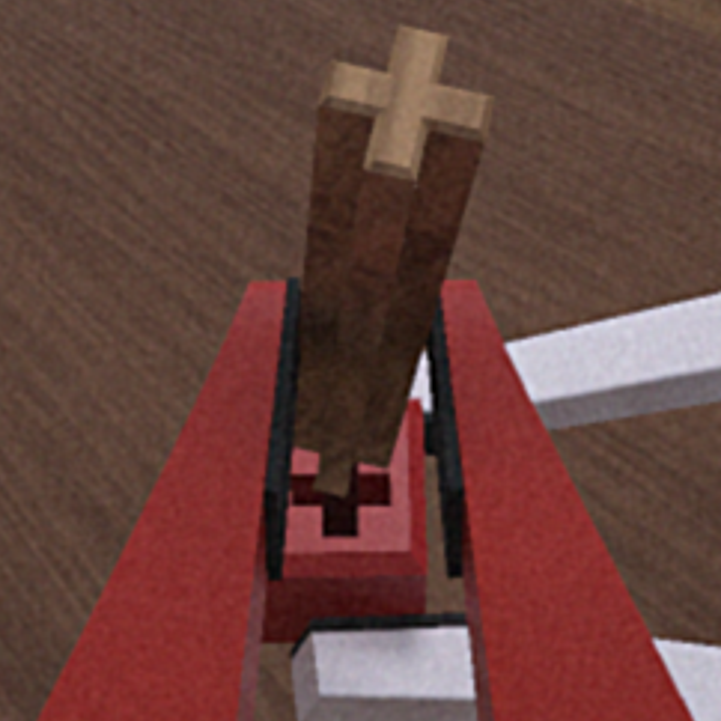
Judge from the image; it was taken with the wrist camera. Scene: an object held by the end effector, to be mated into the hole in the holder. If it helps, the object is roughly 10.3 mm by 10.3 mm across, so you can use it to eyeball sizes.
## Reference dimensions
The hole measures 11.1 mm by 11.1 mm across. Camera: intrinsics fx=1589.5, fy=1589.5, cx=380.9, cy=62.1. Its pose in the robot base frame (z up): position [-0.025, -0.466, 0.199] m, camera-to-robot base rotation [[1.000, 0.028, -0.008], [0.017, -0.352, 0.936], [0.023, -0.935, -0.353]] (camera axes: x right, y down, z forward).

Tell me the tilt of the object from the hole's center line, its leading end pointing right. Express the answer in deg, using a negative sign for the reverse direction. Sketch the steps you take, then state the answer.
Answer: Leading end at [341, 444]
50 mm back along its center line: [378, 247]
If it were straight, that would be at [332, 131]
The difference has a component of 41.7 px right
At about 13.31 px/mm, that's 41.7 / 13.31 = 3.1 mm
Its tail end leans asin(3.1 / 50) = 4° that way, so its leading end points left
Answer: -4
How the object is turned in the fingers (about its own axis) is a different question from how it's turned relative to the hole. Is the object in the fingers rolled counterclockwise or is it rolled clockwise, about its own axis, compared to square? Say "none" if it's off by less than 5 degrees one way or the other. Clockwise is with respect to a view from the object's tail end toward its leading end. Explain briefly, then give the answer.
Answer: Across its leading end, its midline runs from [296, 433] to [386, 454]
Square in the fingers, that would run from [295, 443] to [387, 444]
So it's rolled about 13° clockwise
Answer: Clockwise
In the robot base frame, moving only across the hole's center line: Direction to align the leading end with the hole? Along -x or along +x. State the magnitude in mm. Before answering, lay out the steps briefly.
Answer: Move right ≈ -0.2 mm, along [1.00, 0.06, 0.04]
Move farther from the camera ≈ 4.2 mm, along [-0.07, 0.88, 0.47]
x: -0.2 × 1.0 + 4.2 × -0.07 = -0.5 mm
Answer: -x, 0.5 mm
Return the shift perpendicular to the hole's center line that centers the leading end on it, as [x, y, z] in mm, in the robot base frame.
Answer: [-0.5, 3.7, 1.9]
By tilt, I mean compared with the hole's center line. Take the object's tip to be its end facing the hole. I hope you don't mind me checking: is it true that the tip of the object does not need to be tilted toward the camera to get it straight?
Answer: No
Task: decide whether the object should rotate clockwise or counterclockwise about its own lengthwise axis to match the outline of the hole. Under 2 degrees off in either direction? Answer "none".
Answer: Counterclockwise
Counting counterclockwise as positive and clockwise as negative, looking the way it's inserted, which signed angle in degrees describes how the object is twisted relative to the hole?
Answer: -12°
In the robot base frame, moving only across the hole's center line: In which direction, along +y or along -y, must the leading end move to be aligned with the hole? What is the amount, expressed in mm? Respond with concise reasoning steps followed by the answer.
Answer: Move right ≈ -0.2 mm, along [1.00, 0.06, 0.04]
Move farther from the camera ≈ 4.2 mm, along [-0.07, 0.88, 0.47]
y: -0.2 × 0.06 + 4.2 × 0.88 = 3.7 mm
Answer: +y, 3.7 mm
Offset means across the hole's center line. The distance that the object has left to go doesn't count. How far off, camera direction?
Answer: 4.2 mm too close to the camera.
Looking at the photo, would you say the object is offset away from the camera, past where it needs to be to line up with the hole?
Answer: No
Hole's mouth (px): [340, 489]
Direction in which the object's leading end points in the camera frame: [-0.08, 0.50, 0.87]
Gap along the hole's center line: 18.3 mm
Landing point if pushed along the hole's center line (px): [343, 524]
